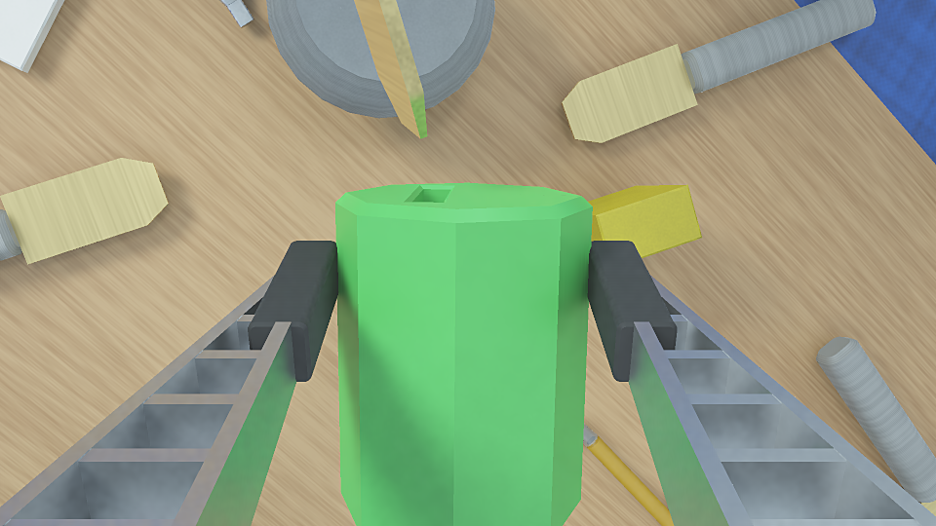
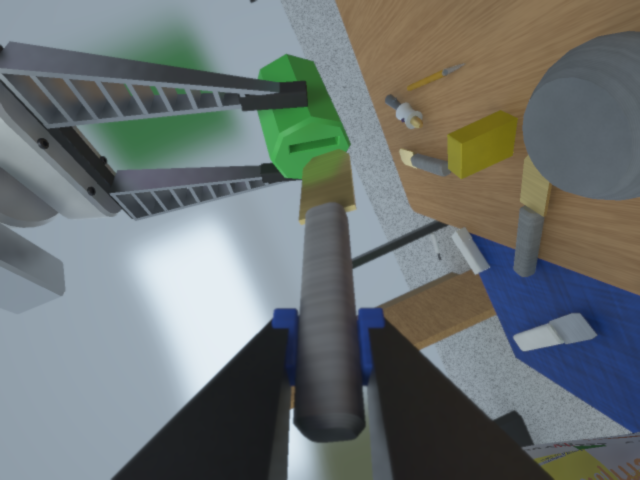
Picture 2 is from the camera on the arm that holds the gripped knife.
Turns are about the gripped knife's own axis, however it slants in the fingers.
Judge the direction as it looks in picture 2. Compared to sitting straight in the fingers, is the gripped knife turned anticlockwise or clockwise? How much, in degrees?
Anticlockwise, 19 degrees

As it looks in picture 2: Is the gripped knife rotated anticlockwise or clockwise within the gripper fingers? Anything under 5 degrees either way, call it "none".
Anticlockwise

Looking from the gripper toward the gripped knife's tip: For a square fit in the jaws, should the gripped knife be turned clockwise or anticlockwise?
Clockwise

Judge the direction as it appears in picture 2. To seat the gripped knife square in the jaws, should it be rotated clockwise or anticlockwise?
Clockwise
